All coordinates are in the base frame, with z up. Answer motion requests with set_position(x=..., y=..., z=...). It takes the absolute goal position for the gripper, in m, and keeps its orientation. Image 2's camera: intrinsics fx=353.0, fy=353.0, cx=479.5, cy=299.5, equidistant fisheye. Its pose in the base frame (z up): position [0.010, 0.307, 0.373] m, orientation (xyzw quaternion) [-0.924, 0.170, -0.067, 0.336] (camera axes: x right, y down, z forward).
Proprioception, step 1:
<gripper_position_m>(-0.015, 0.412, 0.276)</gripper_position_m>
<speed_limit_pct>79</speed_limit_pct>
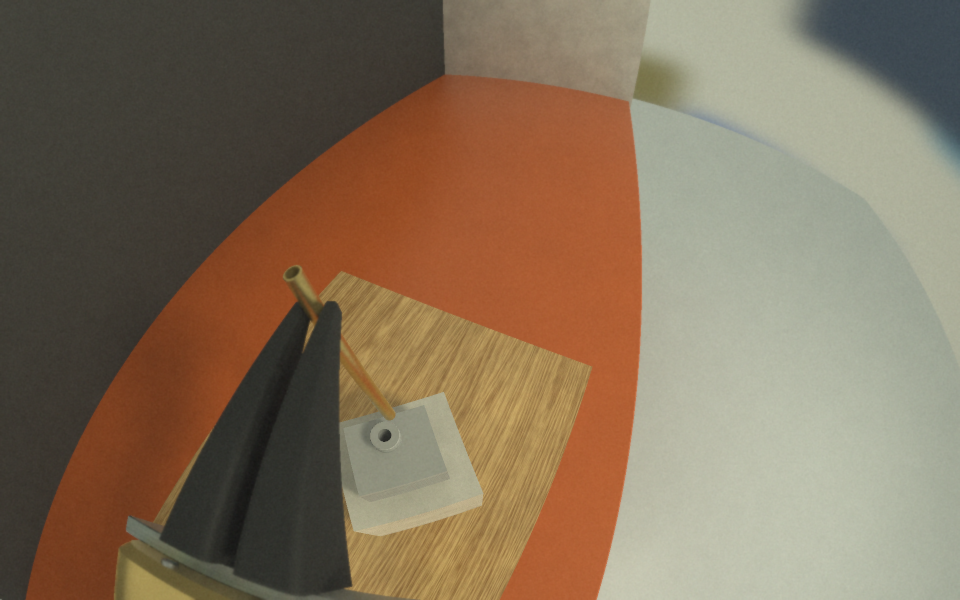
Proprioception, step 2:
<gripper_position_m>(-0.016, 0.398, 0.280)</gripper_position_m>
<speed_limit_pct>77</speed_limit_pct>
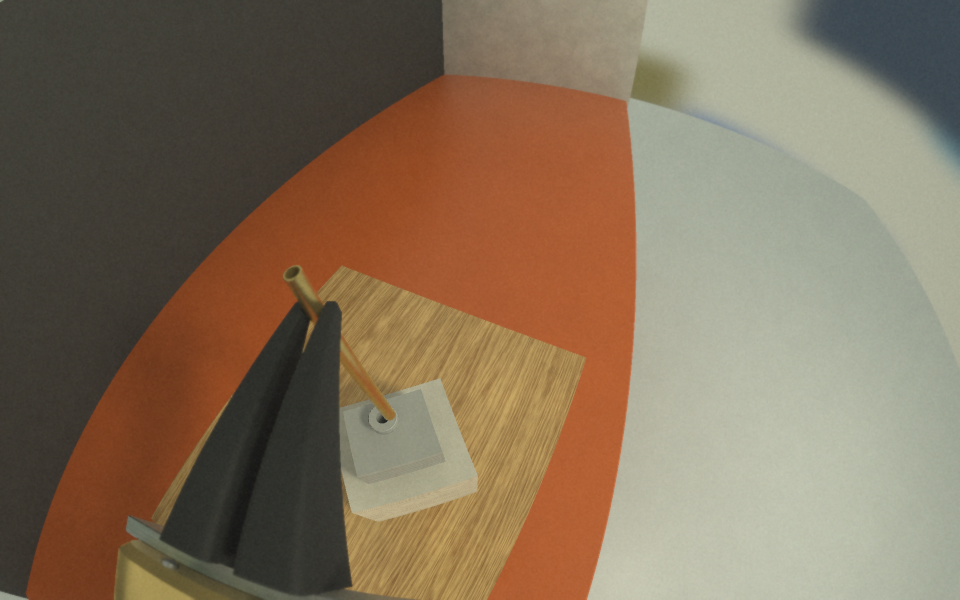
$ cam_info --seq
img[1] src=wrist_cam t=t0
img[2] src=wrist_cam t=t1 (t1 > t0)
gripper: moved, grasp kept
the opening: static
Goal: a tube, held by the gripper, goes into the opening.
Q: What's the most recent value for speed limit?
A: 77%

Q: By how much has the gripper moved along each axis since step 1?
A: (-0.001, -0.014, 0.004)
